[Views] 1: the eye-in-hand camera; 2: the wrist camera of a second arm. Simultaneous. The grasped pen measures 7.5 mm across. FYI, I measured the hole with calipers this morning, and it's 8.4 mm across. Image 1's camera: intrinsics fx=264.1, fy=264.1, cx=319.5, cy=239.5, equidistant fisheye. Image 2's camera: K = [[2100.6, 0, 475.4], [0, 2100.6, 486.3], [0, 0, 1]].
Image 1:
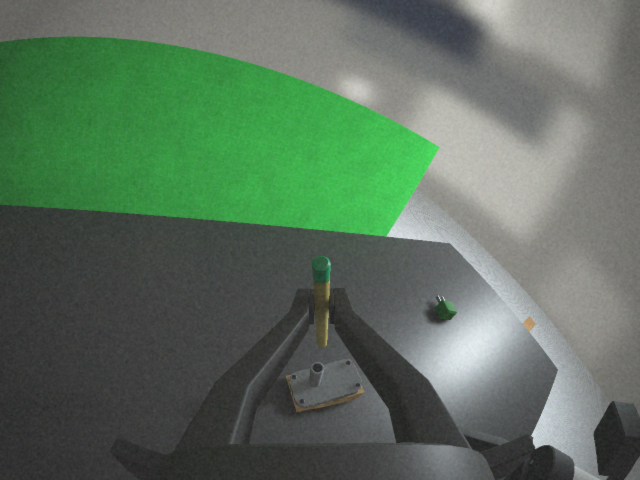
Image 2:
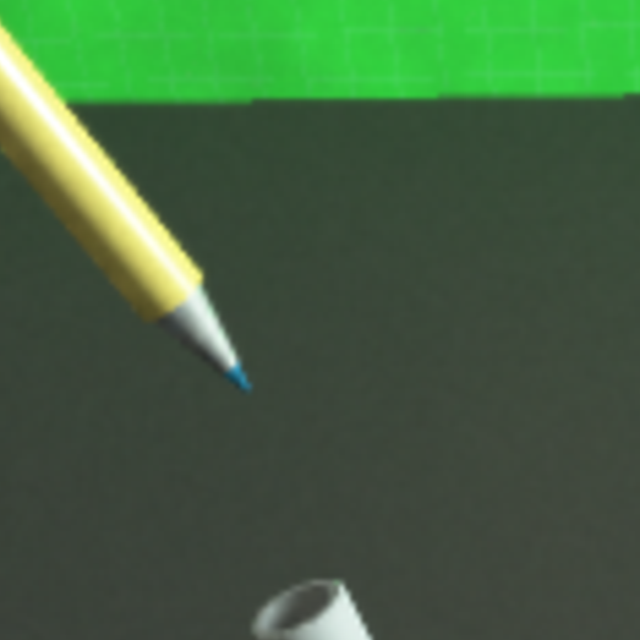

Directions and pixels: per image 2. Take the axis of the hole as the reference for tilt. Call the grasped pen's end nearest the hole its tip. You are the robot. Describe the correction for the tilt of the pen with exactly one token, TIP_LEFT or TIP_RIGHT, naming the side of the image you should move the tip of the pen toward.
TIP_LEFT

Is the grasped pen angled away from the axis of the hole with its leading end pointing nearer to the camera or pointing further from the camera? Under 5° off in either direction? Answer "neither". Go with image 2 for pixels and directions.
neither

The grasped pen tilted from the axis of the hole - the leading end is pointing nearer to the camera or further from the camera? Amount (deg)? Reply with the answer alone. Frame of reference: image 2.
Further, 1°

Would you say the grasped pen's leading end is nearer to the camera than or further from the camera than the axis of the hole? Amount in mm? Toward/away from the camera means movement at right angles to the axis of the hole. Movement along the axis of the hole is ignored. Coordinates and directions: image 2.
Further, 2.9 mm

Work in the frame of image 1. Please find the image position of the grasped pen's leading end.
(321, 348)

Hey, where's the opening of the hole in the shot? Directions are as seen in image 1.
(317, 367)

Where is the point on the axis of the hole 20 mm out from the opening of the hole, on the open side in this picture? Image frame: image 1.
(319, 357)

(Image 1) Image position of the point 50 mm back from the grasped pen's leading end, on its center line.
(321, 323)

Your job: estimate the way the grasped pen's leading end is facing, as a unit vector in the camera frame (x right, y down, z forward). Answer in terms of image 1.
[0.01, 0.66, 0.75]

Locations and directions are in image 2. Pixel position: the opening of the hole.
(295, 608)

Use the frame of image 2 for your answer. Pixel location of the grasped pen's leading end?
(246, 389)

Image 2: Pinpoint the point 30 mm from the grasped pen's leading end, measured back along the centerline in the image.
(64, 165)

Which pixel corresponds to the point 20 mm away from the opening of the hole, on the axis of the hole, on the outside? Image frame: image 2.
(213, 452)

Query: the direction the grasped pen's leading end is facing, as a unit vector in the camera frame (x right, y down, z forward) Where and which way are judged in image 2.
[0.55, 0.72, 0.42]

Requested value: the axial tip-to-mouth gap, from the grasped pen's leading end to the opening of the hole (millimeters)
23.5 mm

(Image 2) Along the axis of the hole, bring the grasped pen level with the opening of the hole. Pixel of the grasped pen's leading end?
(341, 572)

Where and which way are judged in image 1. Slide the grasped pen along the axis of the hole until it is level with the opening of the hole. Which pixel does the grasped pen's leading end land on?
(319, 360)

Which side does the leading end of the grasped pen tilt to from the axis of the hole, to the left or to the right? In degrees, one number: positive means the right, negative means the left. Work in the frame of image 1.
+4

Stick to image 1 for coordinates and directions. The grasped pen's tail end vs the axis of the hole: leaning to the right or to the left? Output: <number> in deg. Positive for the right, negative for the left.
-4
